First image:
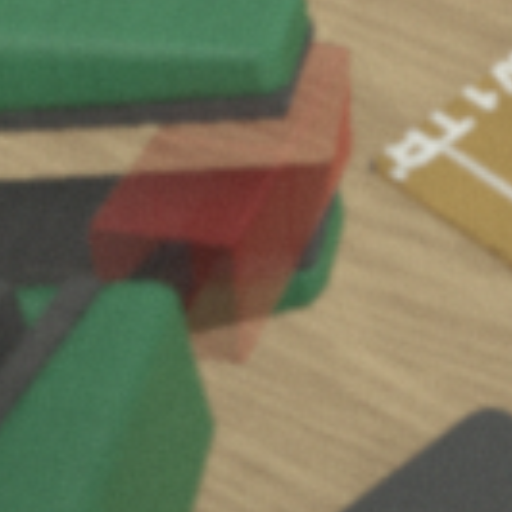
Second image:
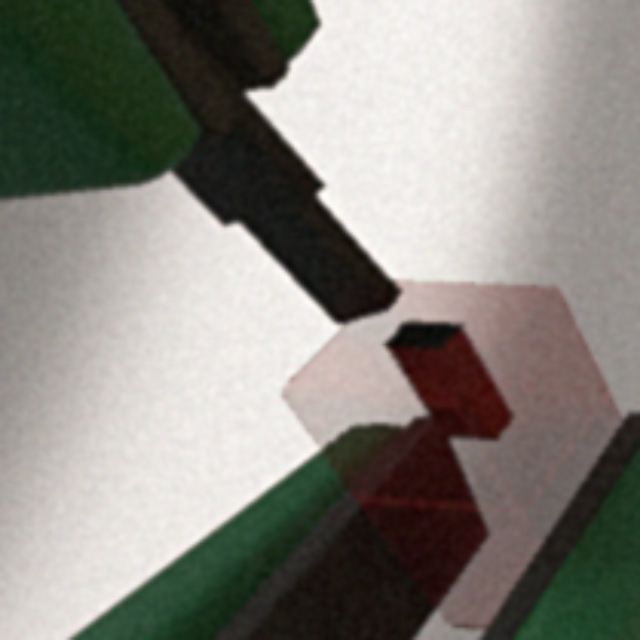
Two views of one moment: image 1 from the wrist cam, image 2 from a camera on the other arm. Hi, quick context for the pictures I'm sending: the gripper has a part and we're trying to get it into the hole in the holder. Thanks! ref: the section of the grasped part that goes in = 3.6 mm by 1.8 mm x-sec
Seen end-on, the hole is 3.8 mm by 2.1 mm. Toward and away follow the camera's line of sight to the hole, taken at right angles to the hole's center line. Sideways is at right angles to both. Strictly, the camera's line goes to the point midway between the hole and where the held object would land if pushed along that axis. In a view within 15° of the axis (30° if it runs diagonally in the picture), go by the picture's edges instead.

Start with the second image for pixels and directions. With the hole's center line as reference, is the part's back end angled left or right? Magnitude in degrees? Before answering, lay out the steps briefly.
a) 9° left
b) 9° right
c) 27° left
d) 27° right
Tip at x=371, y=309
10 mm back along its center line: x=253, y=182
If it were straight, that would be at x=290, y=180
The difference has a component of 33.8 px left
At about 22.12 px/mm, that's 33.8 / 22.12 = 1.5 mm
Its back end leans asin(1.5 / 10) = 9° that way, so its tip points right
Final answer: a
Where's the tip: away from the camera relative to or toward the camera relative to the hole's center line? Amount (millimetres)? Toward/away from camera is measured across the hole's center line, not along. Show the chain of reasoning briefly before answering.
The second image: tip at x=371, y=309, hole at x=423, y=334
The first image: tip at x=178, y=262, hole at x=168, y=298
Let g be the gap along the axis, d the offset away from the second image's camera, and s the offset to the right in the second image
s ≈ -1.6 mm
In the second image it looks 2.7 mm out along the axis: 0.83 g + 0.56 d + 0.01 s = 2.7
In the first image it looks -2.3 mm out along the axis: 0.75 g - 0.64 d + 0.15 s = -2.3
Solving: g = 0.6 mm, d = 3.9 mm
Final answer: away, 3.9 mm
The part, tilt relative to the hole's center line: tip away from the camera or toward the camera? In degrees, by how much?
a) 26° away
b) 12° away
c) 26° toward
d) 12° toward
d
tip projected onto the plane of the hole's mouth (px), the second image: x=375, y=316
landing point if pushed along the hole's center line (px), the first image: x=182, y=256
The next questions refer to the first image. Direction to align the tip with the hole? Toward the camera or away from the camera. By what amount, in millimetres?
away, 4.2 mm
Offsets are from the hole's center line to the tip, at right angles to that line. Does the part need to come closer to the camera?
No.
